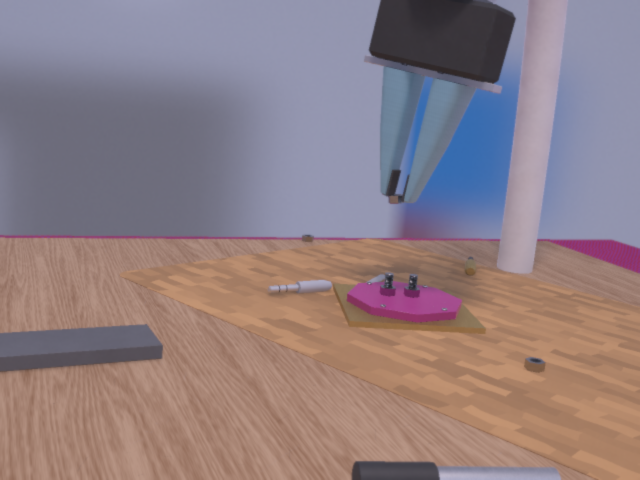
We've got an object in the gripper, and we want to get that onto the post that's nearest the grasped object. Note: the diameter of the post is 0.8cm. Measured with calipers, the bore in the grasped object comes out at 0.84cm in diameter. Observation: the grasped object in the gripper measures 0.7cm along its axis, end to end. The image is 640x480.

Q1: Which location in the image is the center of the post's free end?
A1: (389,273)

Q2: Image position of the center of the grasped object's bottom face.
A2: (396,202)

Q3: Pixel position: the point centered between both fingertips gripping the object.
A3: (397,198)

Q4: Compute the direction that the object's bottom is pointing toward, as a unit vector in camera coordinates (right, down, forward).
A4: [0.08, 0.98, 0.17]

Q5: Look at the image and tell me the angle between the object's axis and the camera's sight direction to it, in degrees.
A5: 82°

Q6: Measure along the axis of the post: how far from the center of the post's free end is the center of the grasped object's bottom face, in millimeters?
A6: 64 mm

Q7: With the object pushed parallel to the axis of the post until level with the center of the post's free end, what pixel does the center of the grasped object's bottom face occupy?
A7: (388,274)

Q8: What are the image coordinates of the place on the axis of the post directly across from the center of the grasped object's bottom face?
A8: (397,202)

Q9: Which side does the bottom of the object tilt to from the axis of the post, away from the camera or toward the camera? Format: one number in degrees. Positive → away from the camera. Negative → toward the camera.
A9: -1

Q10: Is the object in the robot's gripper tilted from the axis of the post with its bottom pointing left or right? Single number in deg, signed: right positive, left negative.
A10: +10

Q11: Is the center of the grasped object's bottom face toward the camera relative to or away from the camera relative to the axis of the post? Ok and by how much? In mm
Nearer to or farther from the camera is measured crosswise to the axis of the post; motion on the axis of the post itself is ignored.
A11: Hard to tell from this view: probably between 13 mm toward and 3 mm away. I'd look again from closer, or from another side.

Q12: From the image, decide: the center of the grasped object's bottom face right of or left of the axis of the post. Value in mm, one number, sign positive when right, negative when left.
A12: -1

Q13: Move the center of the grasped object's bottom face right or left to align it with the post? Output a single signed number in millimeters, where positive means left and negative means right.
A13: -1
